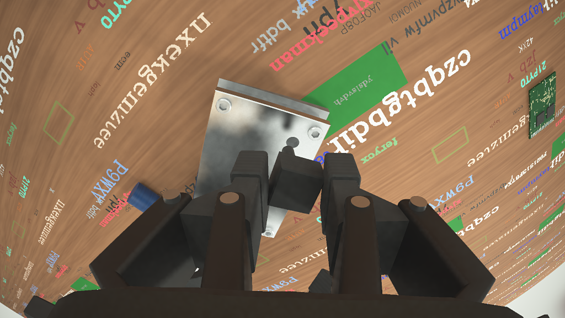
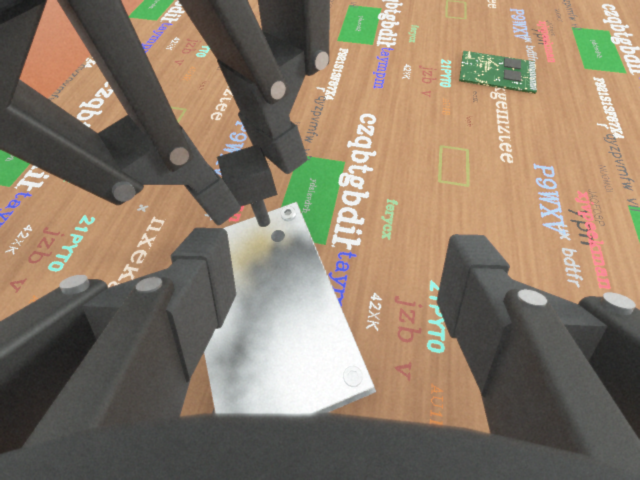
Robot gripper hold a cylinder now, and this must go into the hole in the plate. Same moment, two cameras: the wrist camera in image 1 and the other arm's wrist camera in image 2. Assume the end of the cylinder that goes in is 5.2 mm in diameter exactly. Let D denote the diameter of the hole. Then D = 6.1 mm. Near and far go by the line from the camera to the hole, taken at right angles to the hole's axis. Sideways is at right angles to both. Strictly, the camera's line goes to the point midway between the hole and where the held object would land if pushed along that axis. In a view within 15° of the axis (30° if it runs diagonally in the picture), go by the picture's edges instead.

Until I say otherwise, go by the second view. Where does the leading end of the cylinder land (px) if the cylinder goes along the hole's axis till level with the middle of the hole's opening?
(270, 235)

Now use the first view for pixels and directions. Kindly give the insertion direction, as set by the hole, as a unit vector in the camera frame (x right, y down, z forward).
[0.00, -0.57, 0.82]

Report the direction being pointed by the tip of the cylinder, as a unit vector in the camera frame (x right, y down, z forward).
[-0.07, -0.47, 0.88]

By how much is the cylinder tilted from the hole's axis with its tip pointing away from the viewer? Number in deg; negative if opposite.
7

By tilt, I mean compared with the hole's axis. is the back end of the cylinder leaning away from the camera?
no

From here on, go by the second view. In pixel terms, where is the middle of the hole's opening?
(277, 235)

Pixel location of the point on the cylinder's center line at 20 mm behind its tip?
(251, 186)

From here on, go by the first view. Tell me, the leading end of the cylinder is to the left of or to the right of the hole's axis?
Left

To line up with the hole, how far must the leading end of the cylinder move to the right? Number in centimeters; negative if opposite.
0.2

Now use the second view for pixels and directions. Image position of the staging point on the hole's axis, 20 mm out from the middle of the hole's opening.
(267, 210)

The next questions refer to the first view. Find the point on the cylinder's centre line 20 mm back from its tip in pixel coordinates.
(292, 175)

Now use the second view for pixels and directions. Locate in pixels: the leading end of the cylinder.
(264, 222)

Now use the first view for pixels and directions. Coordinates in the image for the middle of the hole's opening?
(292, 142)

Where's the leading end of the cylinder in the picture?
(287, 151)

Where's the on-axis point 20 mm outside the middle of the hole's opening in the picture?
(294, 168)

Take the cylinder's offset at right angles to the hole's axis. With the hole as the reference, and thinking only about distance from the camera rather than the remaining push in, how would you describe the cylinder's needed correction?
Further from the camera

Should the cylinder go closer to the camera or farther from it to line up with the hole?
Farther

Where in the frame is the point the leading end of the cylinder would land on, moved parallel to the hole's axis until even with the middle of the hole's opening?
(287, 137)
